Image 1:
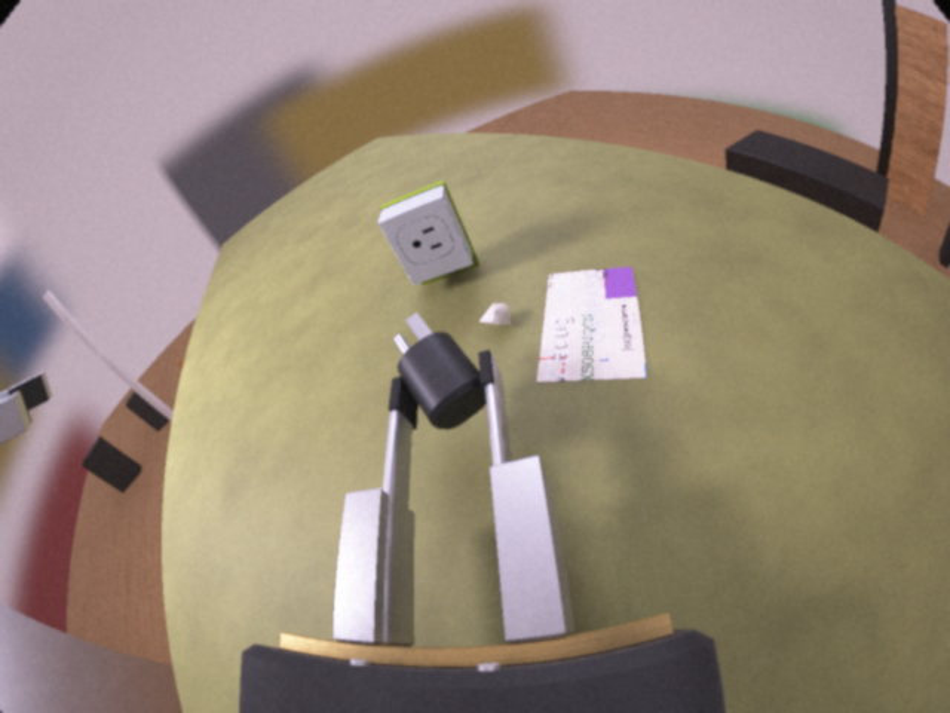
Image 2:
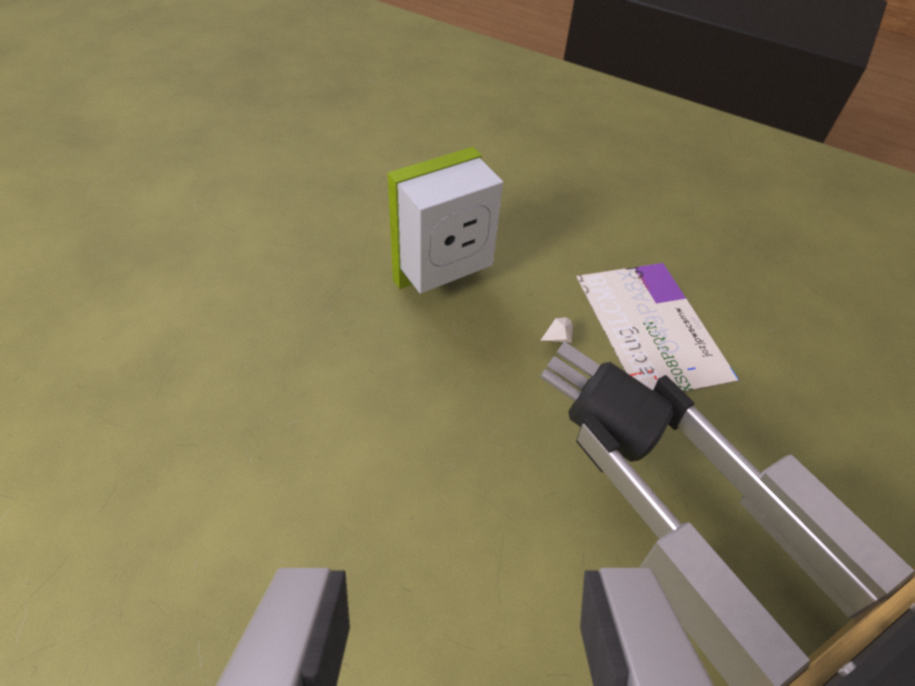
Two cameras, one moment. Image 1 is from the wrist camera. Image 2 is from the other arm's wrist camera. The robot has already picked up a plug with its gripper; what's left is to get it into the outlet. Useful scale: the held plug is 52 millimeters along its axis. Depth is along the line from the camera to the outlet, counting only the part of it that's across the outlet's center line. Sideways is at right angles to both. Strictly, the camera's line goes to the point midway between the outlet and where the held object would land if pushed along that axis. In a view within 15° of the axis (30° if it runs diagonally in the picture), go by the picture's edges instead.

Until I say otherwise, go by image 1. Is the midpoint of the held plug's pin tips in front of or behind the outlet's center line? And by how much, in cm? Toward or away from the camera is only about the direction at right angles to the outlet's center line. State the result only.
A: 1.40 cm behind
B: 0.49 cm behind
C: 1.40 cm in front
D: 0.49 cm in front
B
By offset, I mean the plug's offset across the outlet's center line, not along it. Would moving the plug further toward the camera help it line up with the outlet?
Yes
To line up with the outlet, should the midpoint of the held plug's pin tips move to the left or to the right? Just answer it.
Right
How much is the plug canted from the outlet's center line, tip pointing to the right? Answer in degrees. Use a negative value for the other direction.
-29
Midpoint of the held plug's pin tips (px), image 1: (408, 330)
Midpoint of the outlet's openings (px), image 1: (425, 241)
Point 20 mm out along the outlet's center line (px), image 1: (423, 256)
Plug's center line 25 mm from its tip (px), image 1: (432, 365)
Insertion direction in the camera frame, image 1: [-0.07, -0.74, 0.67]
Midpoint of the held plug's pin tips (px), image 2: (549, 362)
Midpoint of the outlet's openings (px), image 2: (460, 236)
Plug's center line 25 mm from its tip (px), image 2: (599, 397)
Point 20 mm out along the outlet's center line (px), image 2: (482, 262)
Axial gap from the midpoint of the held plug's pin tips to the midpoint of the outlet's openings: 8.24 cm
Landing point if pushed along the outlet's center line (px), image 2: (448, 243)
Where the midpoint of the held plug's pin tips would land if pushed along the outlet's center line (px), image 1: (417, 246)
